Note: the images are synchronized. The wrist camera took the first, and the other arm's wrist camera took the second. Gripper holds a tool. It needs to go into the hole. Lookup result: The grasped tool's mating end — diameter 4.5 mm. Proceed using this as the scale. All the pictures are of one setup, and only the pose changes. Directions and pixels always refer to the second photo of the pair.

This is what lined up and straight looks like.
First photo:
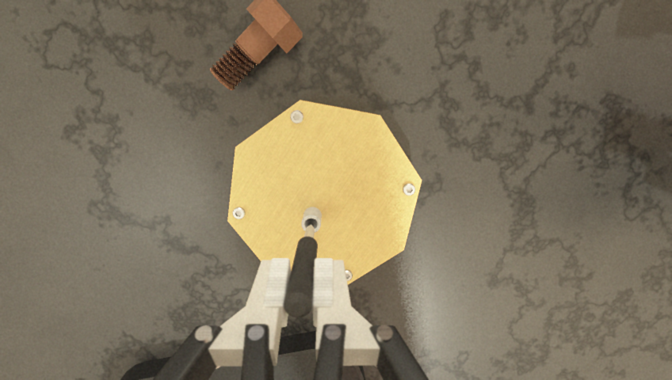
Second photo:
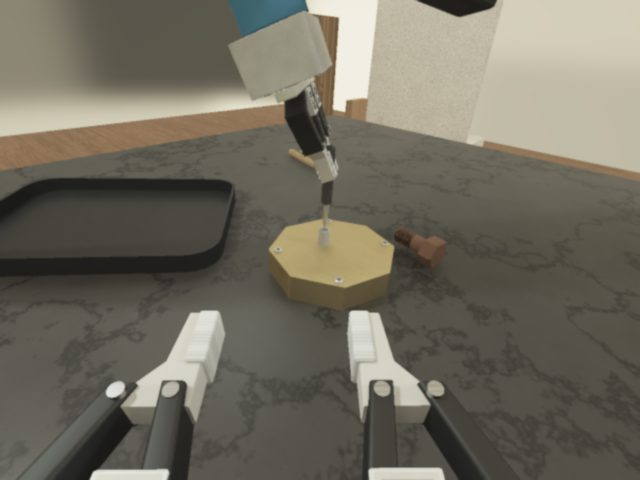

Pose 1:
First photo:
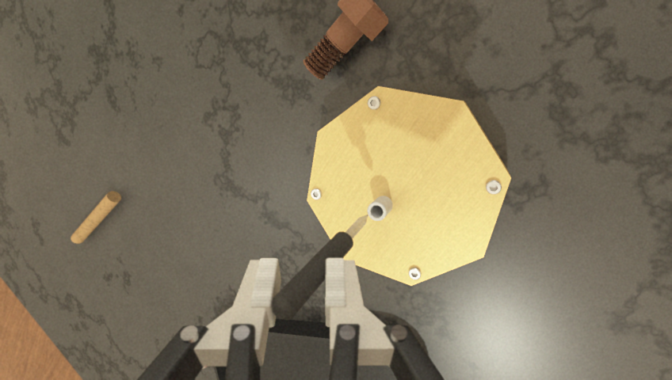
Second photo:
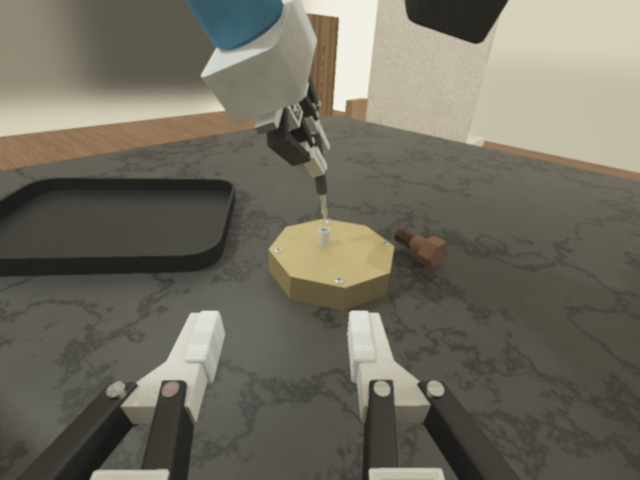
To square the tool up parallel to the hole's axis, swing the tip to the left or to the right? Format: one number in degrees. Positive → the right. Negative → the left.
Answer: -10

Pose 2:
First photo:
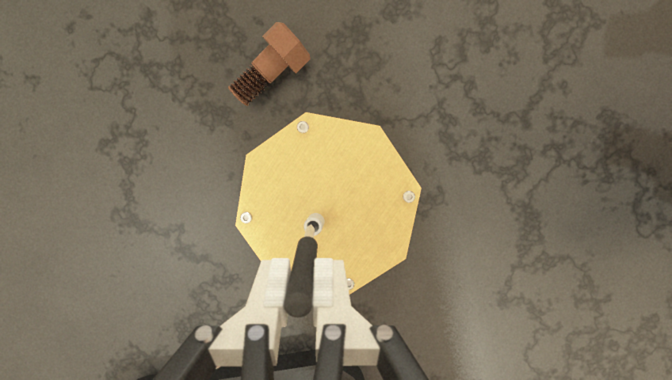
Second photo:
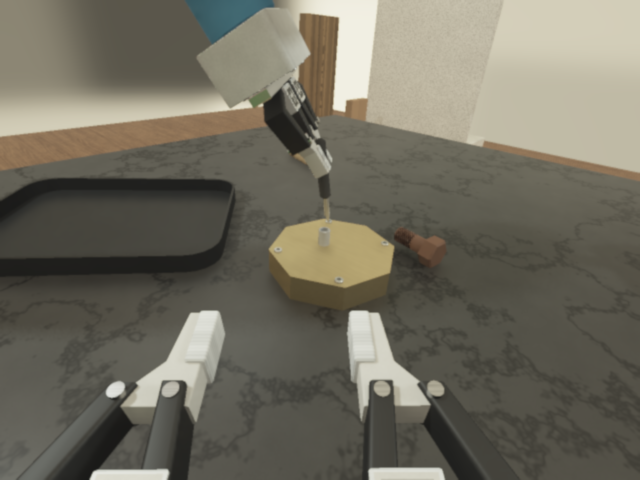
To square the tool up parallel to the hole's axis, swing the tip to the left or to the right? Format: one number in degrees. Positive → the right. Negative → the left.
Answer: -9
